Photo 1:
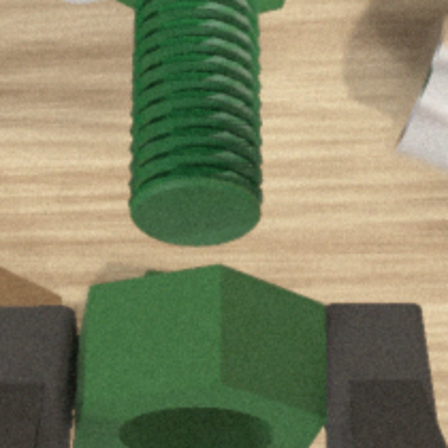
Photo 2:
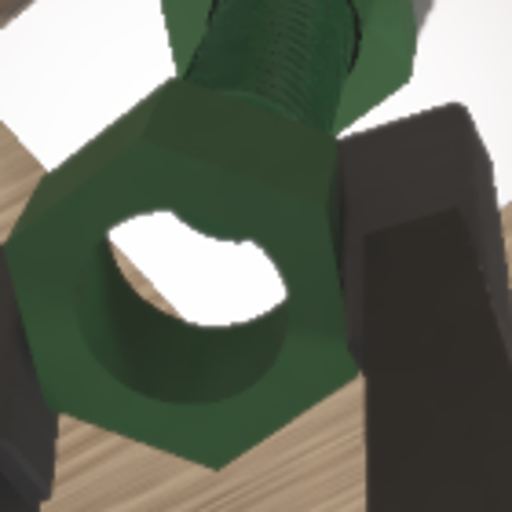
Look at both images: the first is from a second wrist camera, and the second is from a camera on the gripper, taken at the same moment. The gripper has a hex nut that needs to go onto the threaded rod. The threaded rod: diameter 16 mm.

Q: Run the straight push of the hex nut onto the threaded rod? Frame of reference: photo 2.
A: Yes. It's lined up and straight, so push it straight on.
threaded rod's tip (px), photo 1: [195, 217]
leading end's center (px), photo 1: [197, 321]
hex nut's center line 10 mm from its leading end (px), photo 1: [197, 404]
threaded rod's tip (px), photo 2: [232, 170]
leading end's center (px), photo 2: [207, 235]
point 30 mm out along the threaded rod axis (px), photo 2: [174, 326]
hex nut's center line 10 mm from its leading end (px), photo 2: [188, 290]
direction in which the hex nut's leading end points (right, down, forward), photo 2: [0.15, -0.41, 0.90]
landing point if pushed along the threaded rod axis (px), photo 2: [231, 172]
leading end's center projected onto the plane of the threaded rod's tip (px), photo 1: [197, 217]
